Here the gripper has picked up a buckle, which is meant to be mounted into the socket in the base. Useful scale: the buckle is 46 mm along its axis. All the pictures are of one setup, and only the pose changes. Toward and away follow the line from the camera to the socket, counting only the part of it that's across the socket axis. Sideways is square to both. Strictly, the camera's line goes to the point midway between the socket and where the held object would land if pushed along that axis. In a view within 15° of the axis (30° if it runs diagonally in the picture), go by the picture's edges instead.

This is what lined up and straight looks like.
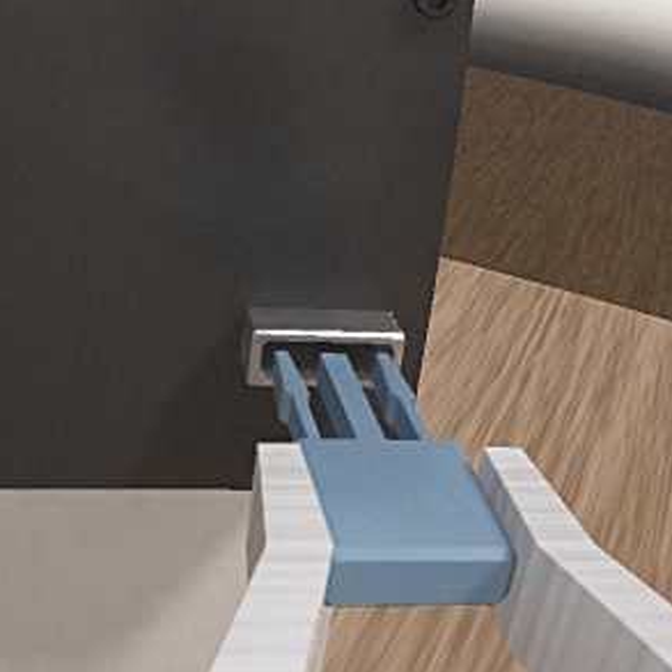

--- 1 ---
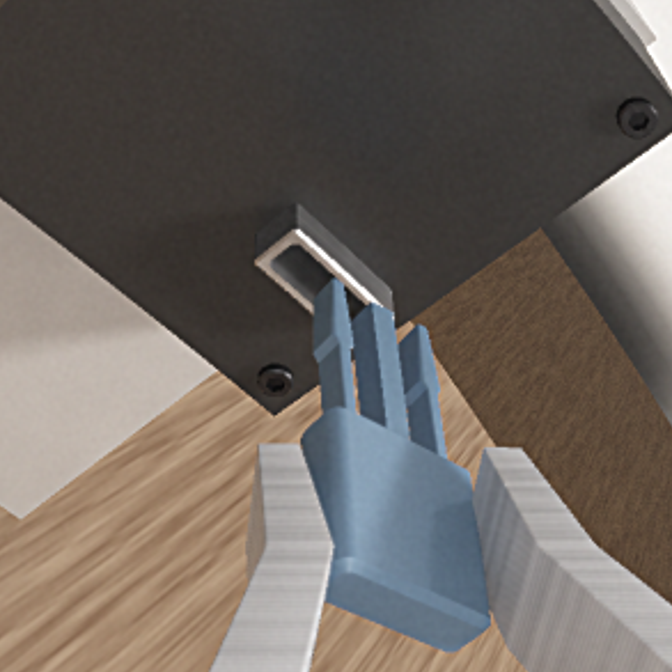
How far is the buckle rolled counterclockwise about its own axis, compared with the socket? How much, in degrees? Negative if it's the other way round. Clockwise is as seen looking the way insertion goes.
12.1

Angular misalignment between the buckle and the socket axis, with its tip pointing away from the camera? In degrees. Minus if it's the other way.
-5.7

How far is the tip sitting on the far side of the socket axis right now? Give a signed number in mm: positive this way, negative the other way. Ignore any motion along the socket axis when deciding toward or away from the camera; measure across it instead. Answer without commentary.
-5.1

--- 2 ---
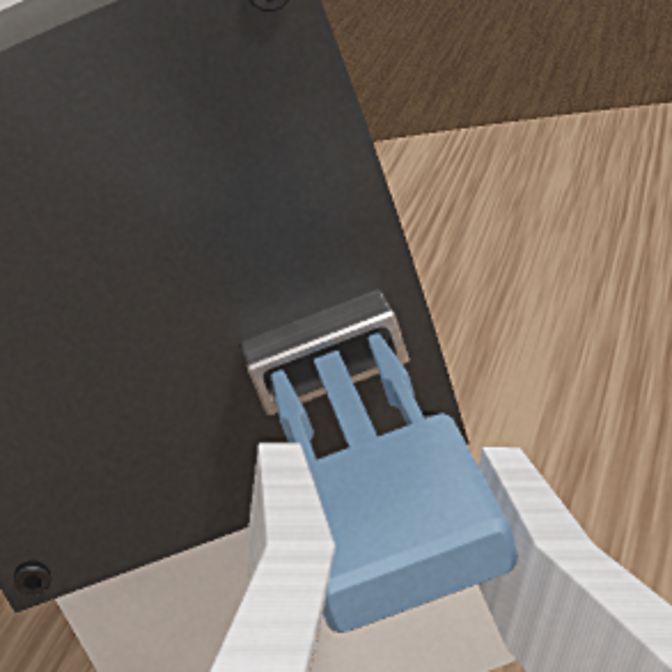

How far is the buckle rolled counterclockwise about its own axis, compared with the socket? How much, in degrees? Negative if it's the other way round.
0.0

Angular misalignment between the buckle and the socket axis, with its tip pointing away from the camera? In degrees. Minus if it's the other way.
0.0

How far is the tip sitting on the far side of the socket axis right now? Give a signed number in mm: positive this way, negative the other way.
-0.5

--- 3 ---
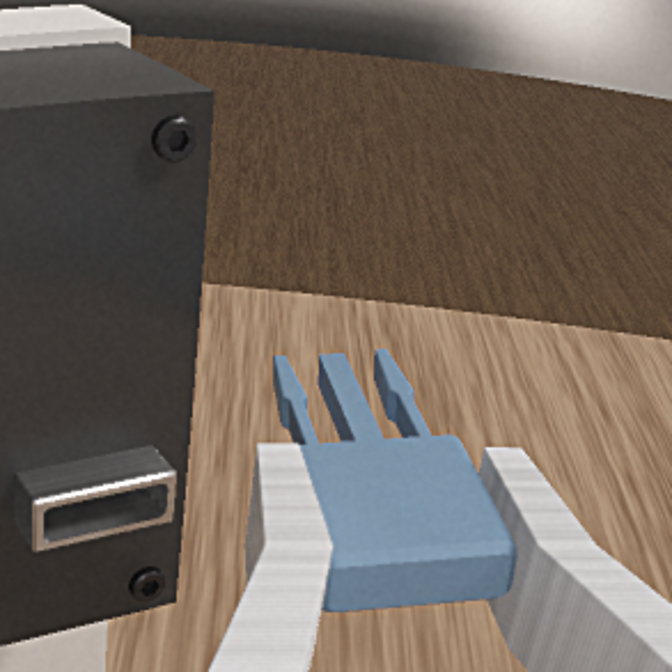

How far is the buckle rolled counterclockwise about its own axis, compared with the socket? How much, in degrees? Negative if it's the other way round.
5.4

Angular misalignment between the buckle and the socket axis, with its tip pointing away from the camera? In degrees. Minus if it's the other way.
14.3

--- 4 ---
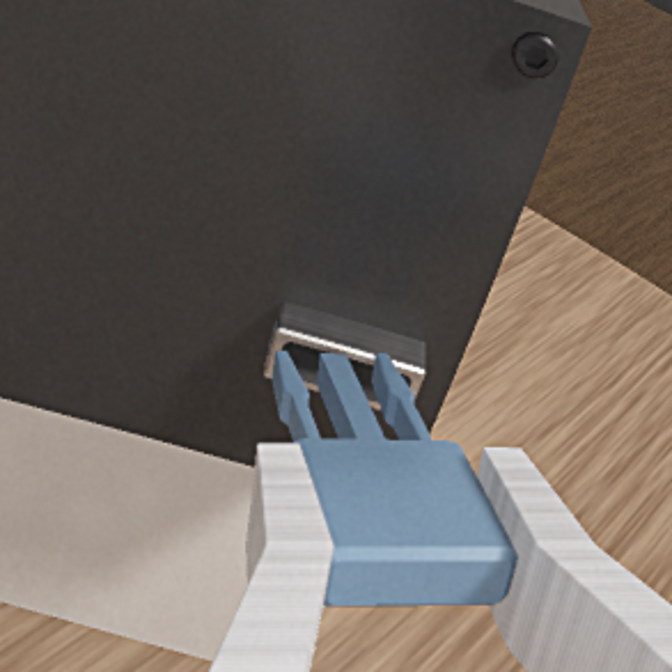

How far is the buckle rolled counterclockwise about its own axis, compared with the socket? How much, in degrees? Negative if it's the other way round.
8.8

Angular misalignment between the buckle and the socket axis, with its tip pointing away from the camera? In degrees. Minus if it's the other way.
6.5

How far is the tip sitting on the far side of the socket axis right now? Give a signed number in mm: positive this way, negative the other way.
-2.6

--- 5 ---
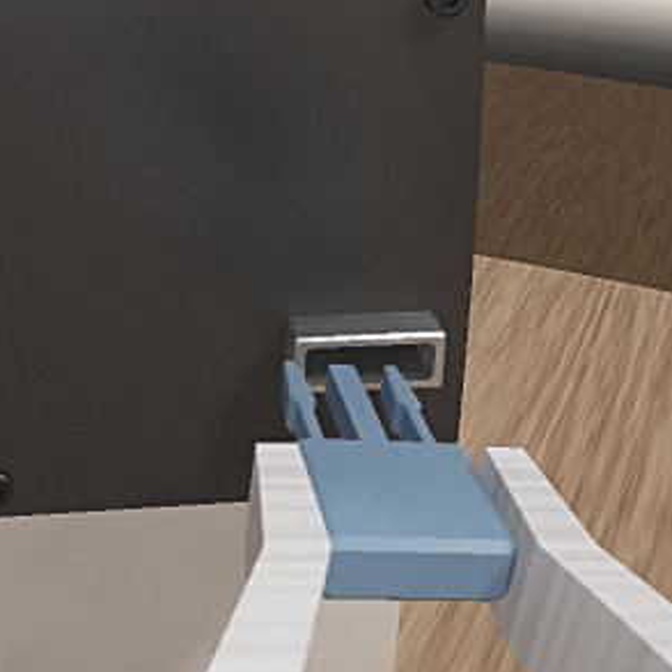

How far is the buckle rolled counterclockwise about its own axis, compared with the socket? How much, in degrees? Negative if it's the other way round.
-5.0

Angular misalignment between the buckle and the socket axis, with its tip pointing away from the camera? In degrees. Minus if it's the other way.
2.0
